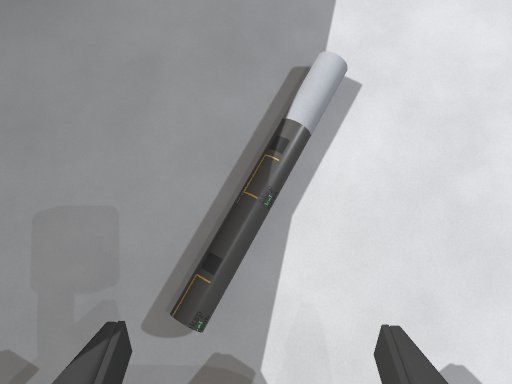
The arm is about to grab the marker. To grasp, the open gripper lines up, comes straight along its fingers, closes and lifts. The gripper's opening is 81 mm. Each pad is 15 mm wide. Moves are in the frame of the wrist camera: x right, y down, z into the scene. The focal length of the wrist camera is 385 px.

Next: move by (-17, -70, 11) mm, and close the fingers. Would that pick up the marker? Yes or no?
No

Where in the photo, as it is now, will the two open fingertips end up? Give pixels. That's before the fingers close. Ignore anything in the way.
(91, 126) and (319, 129)
